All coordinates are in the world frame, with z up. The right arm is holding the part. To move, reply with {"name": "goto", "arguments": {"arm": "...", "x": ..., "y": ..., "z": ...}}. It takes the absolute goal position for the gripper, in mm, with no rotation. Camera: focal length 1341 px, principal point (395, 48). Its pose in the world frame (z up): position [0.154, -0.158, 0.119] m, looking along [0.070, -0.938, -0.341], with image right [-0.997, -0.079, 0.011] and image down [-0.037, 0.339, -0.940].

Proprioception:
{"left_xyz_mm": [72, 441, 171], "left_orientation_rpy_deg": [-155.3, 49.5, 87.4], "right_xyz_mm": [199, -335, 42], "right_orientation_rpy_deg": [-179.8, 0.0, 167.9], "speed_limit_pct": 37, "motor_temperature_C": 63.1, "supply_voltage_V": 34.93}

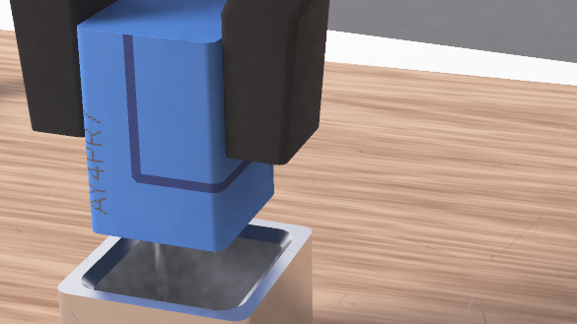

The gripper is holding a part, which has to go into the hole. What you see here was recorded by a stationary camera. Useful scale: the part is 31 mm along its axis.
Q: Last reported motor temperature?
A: 63.1 C
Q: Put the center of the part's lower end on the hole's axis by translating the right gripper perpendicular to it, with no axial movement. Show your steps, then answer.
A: Now at [199, -335, 42]
Move by [-2, 6, 0]
x: 199 - 2 = 197
y: -335 + 6 = -329
z: 42 + 0 = 42
Final answer: {"name": "goto", "arguments": {"arm": "right", "x": 197, "y": -329, "z": 42}}
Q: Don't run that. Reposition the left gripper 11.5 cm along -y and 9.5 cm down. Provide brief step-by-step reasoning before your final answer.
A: Now at [72, 441, 171]
Move by [0, -115, -95]
x: 72 + 0 = 72
y: 441 - 115 = 326
z: 171 - 95 = 76
Final answer: {"name": "goto", "arguments": {"arm": "left", "x": 72, "y": 326, "z": 76}}
